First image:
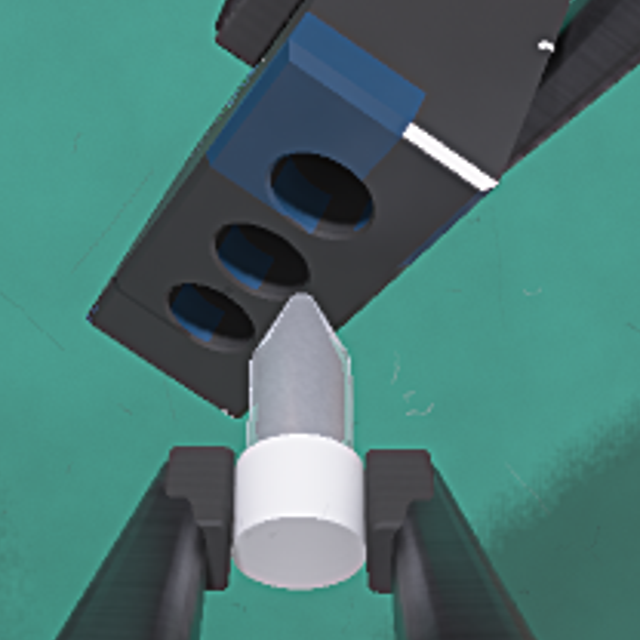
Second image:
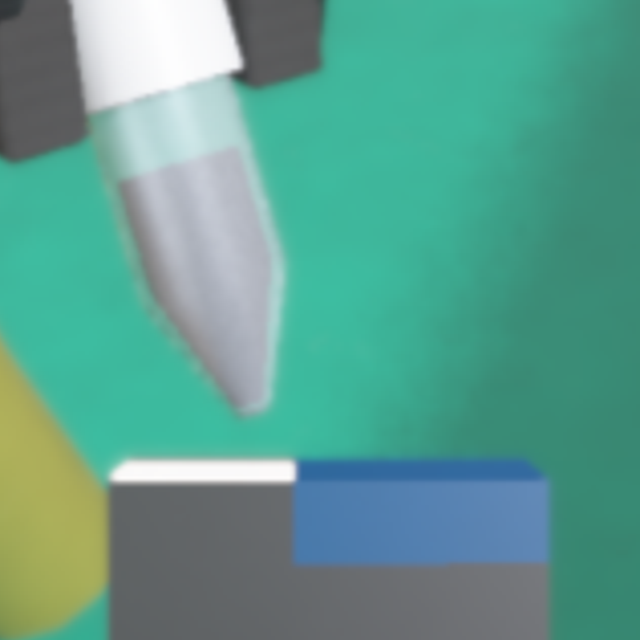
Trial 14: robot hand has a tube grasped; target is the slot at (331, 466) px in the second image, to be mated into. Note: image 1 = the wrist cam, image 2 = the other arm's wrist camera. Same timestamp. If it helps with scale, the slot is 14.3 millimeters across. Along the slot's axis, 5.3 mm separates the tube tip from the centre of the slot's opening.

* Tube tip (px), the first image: (301,301)
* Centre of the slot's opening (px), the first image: (319,197)
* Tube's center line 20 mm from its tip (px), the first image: (300,415)
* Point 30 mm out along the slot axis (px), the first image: (226,369)
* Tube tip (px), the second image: (252,411)
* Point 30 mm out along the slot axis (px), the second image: (330,100)
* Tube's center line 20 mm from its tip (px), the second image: (186,195)
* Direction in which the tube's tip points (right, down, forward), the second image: [0.28, 0.94, 0.19]
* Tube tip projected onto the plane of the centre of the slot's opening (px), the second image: (251,471)
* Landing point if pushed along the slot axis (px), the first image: (315,274)
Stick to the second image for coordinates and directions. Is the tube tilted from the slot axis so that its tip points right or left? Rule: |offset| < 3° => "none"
Right
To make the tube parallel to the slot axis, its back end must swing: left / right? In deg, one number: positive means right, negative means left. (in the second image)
16.5
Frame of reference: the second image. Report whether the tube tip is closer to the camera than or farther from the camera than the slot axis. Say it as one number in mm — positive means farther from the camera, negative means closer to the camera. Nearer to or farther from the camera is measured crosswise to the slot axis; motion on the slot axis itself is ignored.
14.2
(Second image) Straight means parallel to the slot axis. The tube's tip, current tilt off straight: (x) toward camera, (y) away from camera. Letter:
y
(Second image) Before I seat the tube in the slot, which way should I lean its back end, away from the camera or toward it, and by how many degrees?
Away from the camera, by 14.1 degrees.
